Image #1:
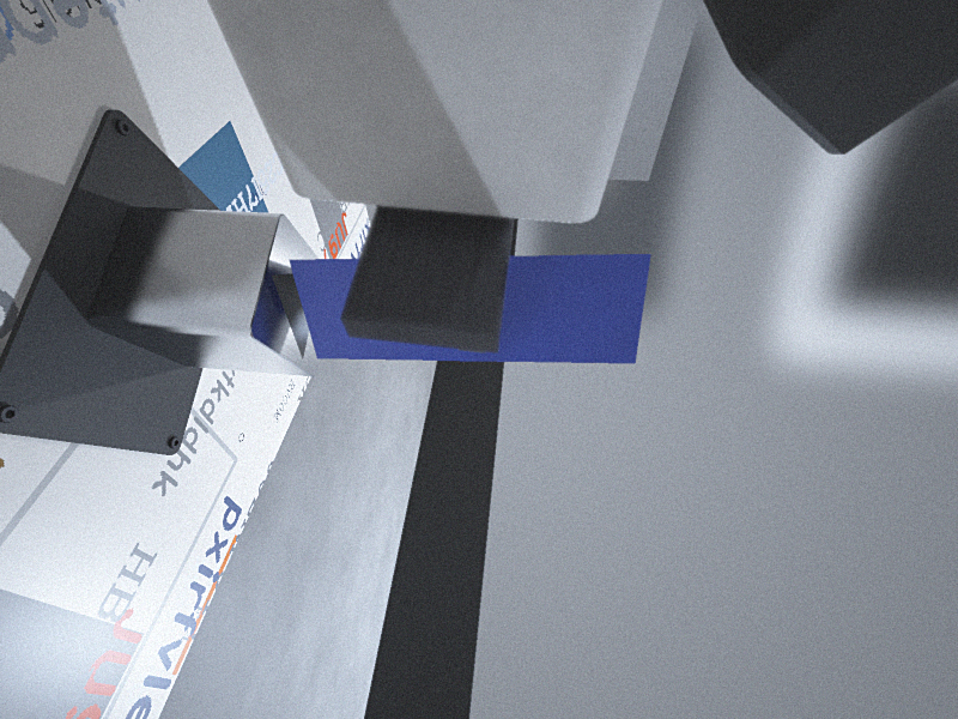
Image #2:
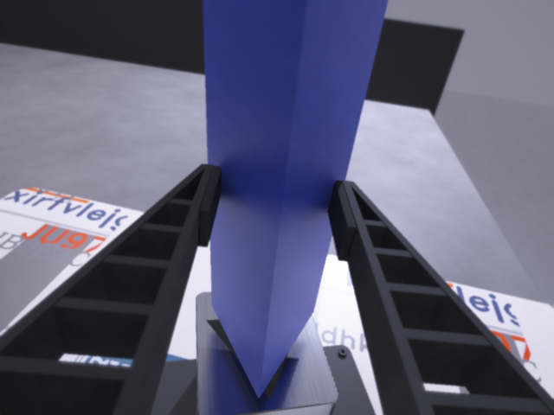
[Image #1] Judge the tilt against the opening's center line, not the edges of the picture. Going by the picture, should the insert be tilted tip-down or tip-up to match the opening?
tip-up
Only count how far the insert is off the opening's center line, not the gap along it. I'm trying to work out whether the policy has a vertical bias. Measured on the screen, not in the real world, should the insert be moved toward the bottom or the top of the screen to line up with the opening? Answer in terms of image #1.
Bottom
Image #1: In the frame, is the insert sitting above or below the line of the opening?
Above
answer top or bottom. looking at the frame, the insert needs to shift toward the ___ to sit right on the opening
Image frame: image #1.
bottom
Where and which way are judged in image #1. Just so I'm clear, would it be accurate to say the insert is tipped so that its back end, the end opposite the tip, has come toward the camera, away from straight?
Yes
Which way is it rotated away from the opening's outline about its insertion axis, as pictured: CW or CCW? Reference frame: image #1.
CW
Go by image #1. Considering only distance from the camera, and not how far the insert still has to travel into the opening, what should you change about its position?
Move it farther from the camera
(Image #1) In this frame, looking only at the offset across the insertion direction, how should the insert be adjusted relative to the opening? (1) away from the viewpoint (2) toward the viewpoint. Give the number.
1
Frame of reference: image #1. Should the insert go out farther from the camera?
Yes
